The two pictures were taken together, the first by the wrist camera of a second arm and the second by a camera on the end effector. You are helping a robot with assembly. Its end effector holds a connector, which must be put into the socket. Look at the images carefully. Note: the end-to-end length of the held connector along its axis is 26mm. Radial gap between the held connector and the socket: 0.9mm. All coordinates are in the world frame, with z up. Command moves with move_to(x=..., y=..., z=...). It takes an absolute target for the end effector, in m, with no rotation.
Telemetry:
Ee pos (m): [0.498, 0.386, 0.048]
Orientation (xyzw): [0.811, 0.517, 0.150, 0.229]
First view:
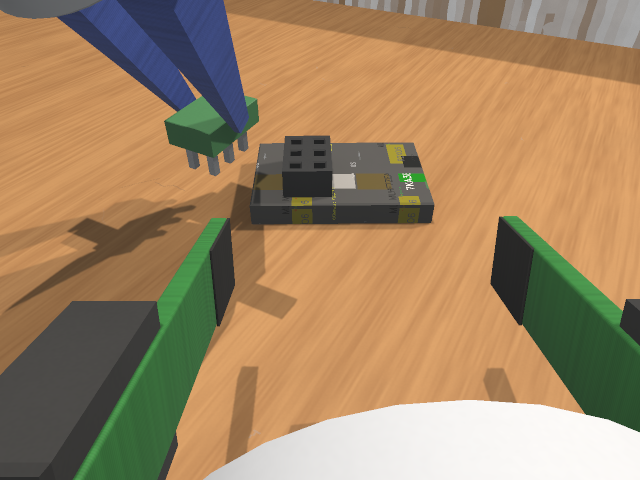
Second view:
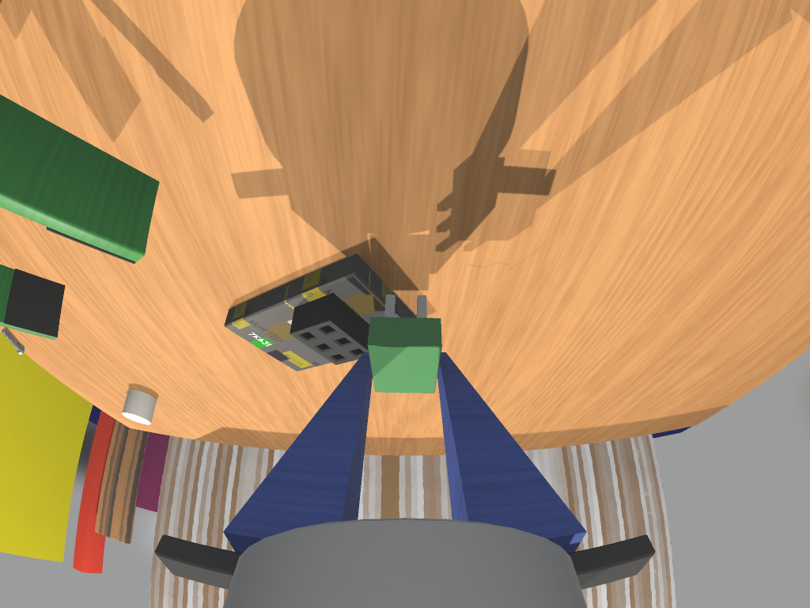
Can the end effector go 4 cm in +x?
move_to(x=0.538, y=0.386, z=0.048)
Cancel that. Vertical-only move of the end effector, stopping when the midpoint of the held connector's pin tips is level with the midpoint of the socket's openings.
move_to(x=0.498, y=0.386, z=0.047)
